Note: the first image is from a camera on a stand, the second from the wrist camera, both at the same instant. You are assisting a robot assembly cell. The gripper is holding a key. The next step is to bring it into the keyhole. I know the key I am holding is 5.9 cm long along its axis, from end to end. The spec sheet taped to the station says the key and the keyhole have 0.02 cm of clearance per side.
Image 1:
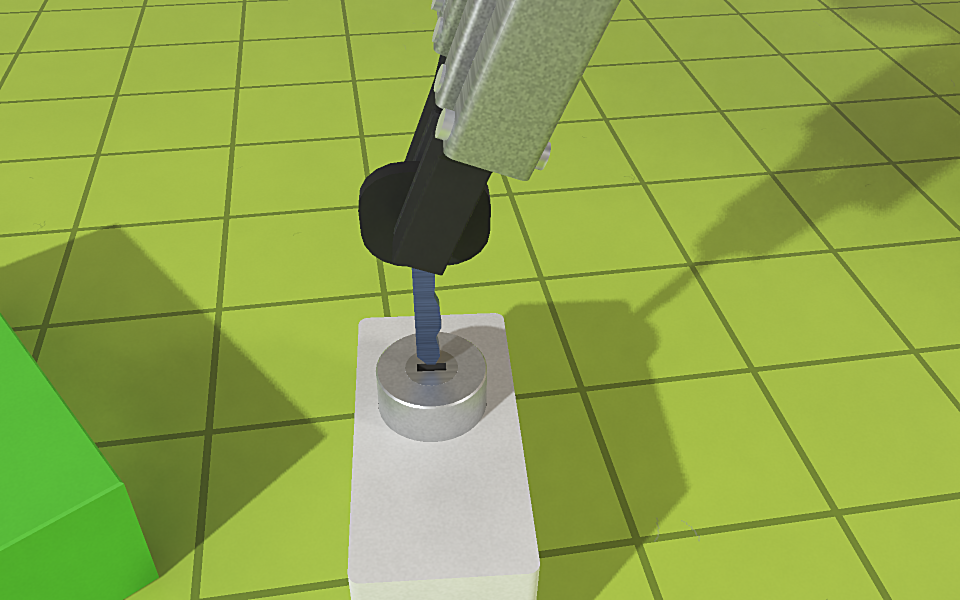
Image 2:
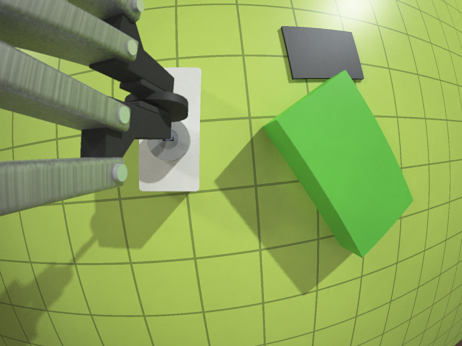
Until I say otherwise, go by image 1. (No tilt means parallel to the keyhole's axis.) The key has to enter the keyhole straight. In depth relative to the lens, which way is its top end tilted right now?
Toward the lens
